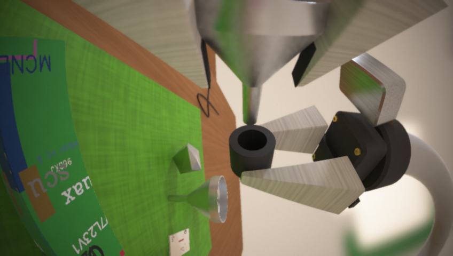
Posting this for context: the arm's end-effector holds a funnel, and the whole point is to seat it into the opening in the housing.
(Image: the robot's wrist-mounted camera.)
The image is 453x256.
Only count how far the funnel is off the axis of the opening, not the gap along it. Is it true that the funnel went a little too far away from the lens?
Yes
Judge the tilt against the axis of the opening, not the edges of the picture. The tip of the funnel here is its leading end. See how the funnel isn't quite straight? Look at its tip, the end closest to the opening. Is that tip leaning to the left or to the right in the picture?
Left
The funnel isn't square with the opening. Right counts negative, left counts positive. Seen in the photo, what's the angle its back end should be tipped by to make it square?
2°
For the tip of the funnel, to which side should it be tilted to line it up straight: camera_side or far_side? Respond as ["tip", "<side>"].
["tip", "camera_side"]
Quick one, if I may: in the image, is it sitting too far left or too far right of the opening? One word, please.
left
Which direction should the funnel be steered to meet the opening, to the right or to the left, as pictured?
It should be steered to the right.
